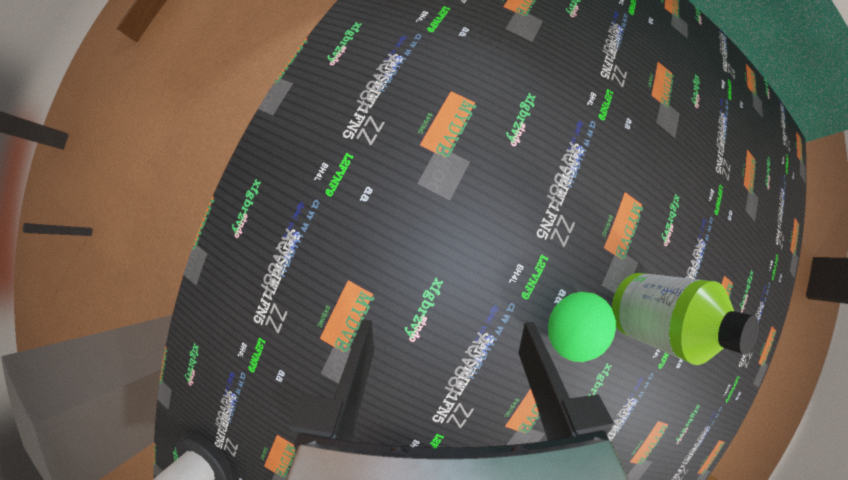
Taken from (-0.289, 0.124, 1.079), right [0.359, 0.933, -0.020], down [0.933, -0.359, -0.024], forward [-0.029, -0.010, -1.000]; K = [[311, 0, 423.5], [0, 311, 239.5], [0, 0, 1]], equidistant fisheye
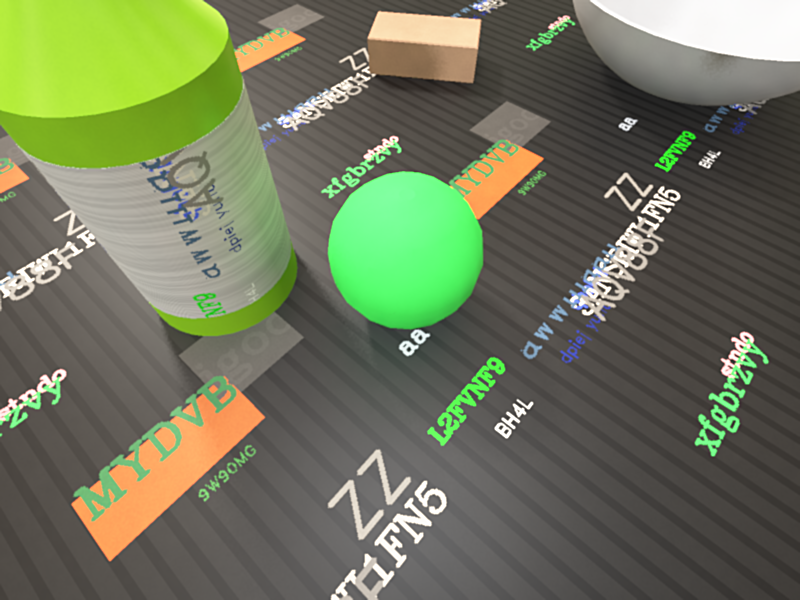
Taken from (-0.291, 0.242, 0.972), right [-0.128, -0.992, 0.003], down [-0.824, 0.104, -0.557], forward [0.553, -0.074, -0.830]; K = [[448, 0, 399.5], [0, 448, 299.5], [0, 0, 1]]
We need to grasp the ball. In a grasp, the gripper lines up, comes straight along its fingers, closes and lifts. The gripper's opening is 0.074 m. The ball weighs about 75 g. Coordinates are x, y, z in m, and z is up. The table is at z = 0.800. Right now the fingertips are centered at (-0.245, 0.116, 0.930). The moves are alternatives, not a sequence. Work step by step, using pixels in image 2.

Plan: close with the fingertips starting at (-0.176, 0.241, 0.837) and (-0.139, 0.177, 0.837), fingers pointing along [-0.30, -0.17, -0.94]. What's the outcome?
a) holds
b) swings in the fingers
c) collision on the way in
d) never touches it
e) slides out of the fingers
Open fingertips: (364, 249) and (499, 172)
Their height above the table: 0.037 m
Way in: a finger hits the ball at (354, 213).
Answer: c

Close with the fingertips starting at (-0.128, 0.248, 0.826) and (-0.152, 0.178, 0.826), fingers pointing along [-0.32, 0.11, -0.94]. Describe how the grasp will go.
Open fingertips: (341, 188) and (499, 210)
Their height above the table: 0.026 m
Way in: clear.
The fingers overlap it by 0.009 m from their tips.
They only catch its edge, so the first finger pushes it aside.
Answer: A finger catches its edge, and pushes it aside.
